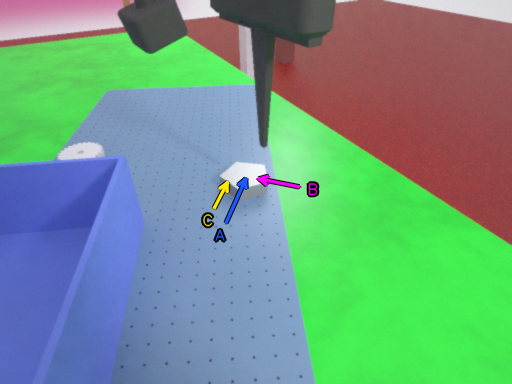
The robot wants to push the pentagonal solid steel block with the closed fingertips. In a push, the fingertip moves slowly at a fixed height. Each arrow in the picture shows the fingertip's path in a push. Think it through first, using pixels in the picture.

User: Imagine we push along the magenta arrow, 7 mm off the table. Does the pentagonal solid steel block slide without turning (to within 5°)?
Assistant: Center of mass: (245, 180)
Path: (298, 186) to (259, 178)
Looking along the push, its line passes 8 mm right of the center of mass.
Pushing on the right turns it counterclockwise.
Answer: No
